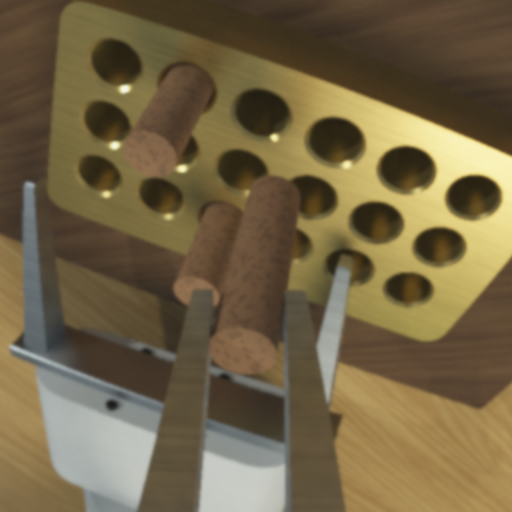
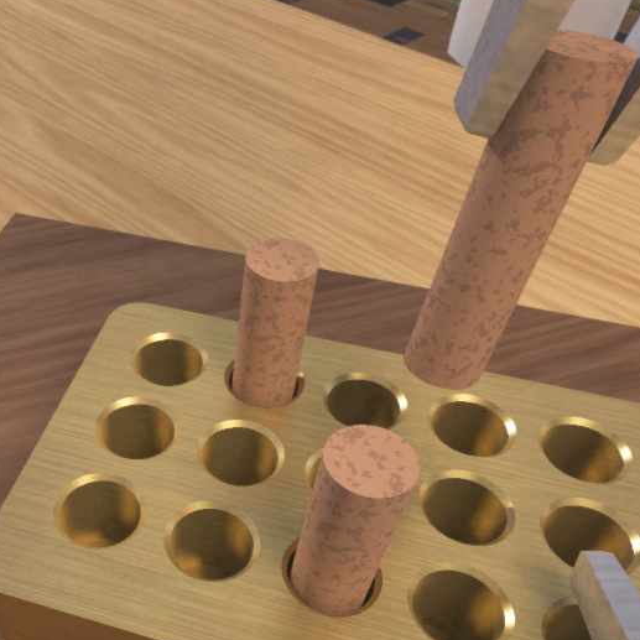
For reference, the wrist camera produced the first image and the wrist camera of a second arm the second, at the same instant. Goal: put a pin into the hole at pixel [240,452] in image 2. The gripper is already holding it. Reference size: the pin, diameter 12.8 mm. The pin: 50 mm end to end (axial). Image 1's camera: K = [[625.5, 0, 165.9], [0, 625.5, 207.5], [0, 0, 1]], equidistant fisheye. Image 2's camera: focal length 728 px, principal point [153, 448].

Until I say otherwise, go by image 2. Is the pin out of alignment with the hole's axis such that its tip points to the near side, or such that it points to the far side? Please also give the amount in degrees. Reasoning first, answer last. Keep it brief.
Tip at [441, 365]
30 mm back along its center line: [515, 197]
If it were straight, that would be at [505, 207]
The difference has a component of 12.4 px to the far side
At about 3.71 px/mm, that's 12.4 / 3.71 = 3.3 mm
Its tail end leans asin(3.3 / 30) = 6° that way, so its tip points to the near side
=> Near side, 6 degrees
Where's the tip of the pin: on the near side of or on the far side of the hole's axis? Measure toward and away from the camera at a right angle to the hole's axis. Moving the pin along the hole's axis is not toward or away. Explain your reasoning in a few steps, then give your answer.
Image 2: tip at [441, 365], hole at [240, 452]
Image 1: tip at [274, 197], hole at [172, 148]
Let g be the gap along the axis, d the offset away from image 2's camera, and s the offset to the right in image 2
s ≈ 29.9 mm
In image 2 it looks 19.0 mm out along the axis: 0.65 g + 0.75 d - 0.13 s = 19.0
In image 1 it looks -1.1 mm out along the axis: 0.65 g - 0.75 d - 0.12 s = -1.1
Solving: g = 19.5 mm, d = 13.6 mm
=> Far side
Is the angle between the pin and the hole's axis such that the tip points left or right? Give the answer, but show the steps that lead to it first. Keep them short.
Tip at [441, 365]
30 mm back along its center line: [515, 197]
If it were straight, that would be at [505, 207]
The difference has a component of 9.4 px right
At about 7.62 px/mm, that's 9.4 / 7.62 = 1.2 mm
Its tail end leans asin(1.2 / 30) = 2° that way, so its tip points left
=> Left
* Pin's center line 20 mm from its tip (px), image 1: [264, 249]
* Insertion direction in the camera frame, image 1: [0.31, -0.64, 0.70]
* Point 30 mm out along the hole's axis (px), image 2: [256, 329]
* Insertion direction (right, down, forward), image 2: [0.01, 0.64, 0.76]
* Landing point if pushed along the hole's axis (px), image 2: [411, 440]
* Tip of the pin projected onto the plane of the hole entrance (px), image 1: [287, 151]
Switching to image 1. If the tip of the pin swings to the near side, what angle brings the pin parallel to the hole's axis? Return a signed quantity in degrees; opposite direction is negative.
6
